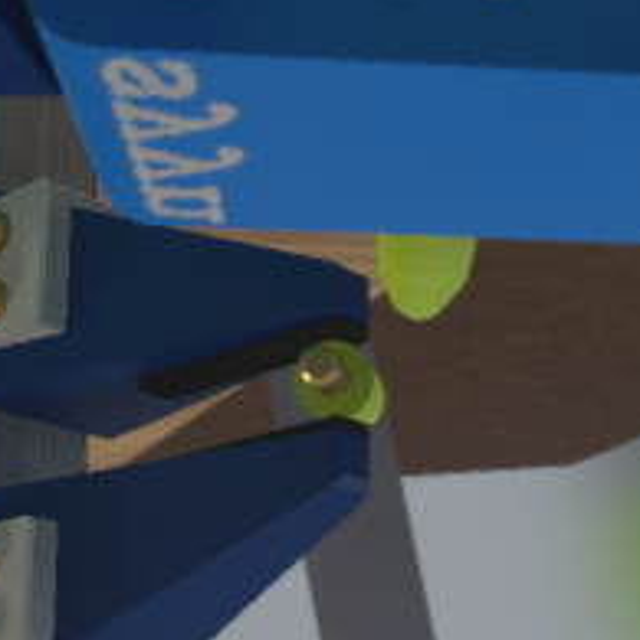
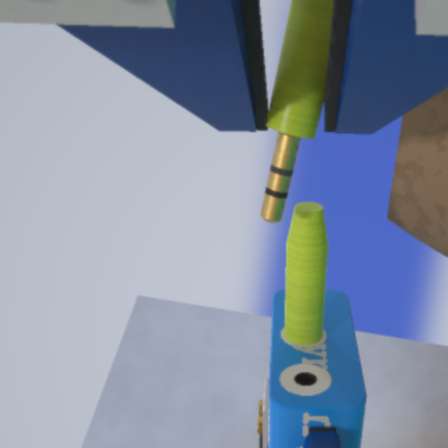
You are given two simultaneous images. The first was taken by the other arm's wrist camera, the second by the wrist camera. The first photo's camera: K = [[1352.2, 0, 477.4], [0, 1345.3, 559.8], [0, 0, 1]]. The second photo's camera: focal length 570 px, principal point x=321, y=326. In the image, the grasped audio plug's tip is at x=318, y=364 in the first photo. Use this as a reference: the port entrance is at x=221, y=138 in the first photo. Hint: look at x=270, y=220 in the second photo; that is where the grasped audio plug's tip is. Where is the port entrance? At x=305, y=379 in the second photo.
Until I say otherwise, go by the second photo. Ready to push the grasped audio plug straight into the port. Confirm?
No. Swing the grasped audio plug's back end 12° left and 5° to the near side, pivoting on its tip. Move the grasped audio plug 6.6 mm right and 5.9 mm to the near side. Then guide it straight in.
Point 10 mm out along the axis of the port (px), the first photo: x=233, y=203
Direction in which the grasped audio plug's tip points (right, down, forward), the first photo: [0.01, 0.04, -1.00]
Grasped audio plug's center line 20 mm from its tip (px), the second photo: x=300, y=89
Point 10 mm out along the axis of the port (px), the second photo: x=307, y=331
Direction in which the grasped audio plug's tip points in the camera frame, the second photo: [-0.25, 0.86, 0.43]
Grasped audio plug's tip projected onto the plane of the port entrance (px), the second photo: x=269, y=358
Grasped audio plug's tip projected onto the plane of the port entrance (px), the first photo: x=311, y=234
